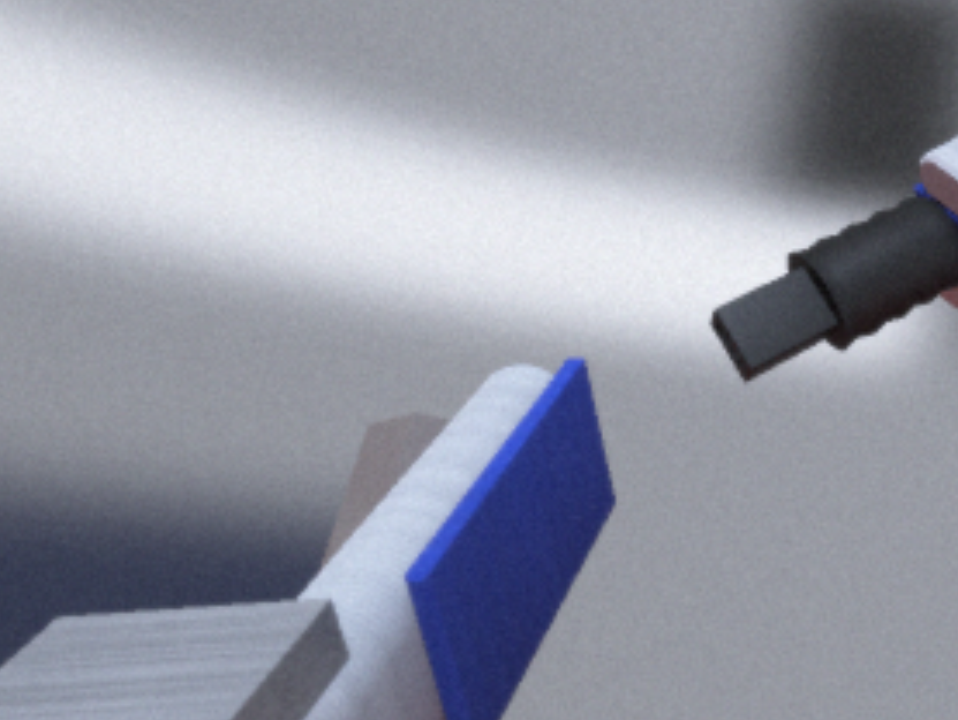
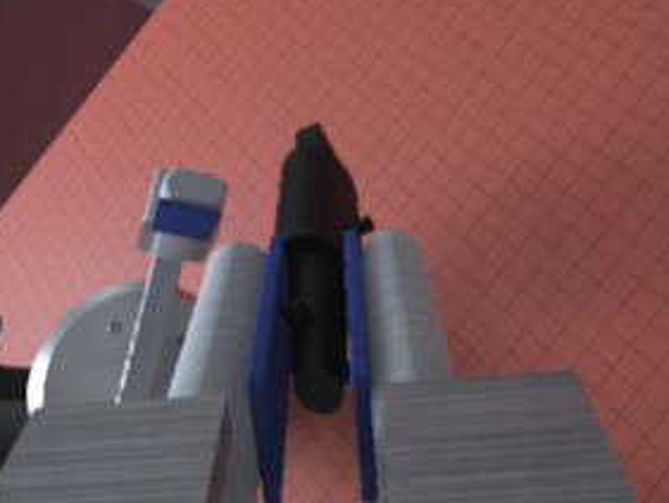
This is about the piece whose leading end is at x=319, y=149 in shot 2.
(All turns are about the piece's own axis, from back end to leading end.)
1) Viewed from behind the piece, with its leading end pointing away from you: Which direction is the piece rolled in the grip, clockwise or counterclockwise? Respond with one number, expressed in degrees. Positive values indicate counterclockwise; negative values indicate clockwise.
21

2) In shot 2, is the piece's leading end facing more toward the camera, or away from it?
Away

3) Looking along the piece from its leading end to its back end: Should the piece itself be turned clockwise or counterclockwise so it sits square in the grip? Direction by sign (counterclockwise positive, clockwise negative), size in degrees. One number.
21
